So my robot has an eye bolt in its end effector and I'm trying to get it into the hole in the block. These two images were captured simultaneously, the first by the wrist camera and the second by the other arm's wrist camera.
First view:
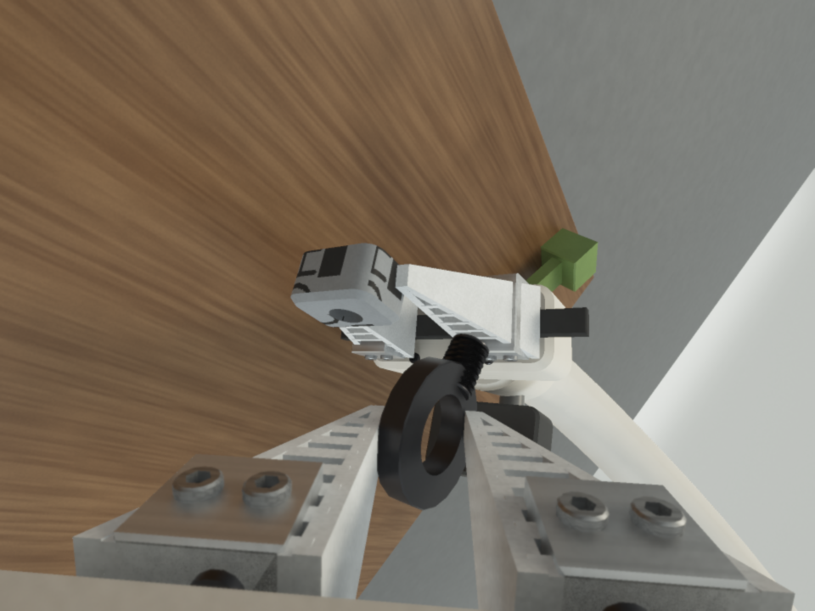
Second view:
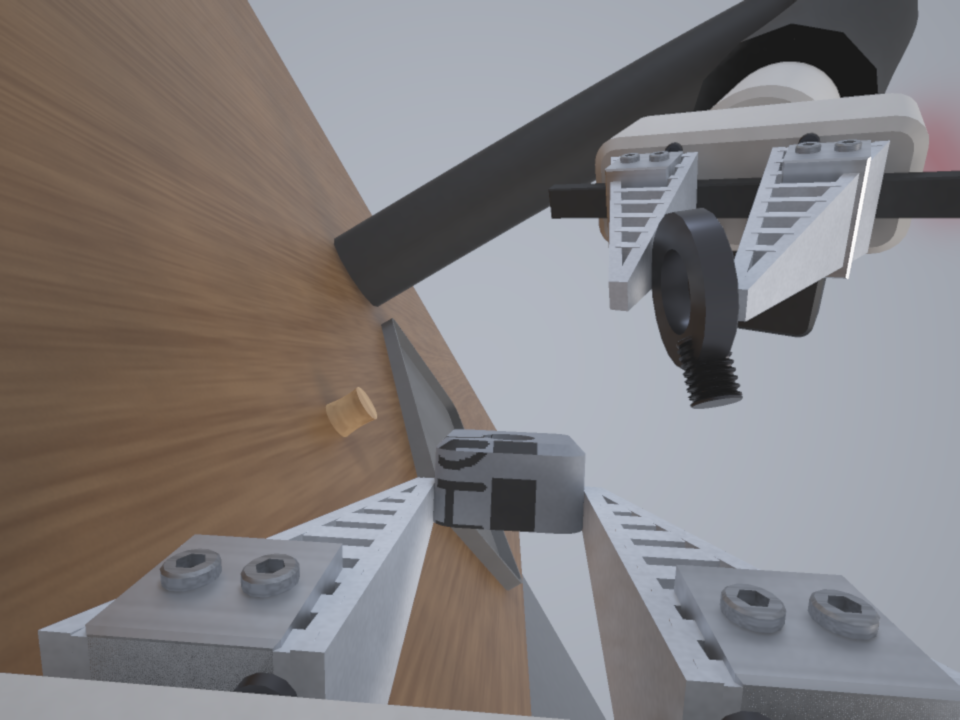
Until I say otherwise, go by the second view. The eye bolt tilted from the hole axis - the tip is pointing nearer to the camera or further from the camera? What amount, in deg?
nearer, 13 degrees
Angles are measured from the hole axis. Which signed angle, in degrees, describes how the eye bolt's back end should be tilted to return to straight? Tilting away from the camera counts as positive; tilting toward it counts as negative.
-13°
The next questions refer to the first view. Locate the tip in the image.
[471, 344]
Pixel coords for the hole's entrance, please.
[345, 316]
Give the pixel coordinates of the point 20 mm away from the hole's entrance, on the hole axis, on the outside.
[330, 382]
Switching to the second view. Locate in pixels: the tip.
[716, 403]
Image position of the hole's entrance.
[509, 437]
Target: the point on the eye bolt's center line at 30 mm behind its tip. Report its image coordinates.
[682, 263]
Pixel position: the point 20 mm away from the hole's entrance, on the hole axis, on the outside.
[513, 337]
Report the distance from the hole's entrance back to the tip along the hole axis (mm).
9 mm
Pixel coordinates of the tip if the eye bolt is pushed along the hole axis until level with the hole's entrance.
[715, 448]
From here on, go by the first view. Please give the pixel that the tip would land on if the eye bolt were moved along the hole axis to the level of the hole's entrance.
[475, 312]
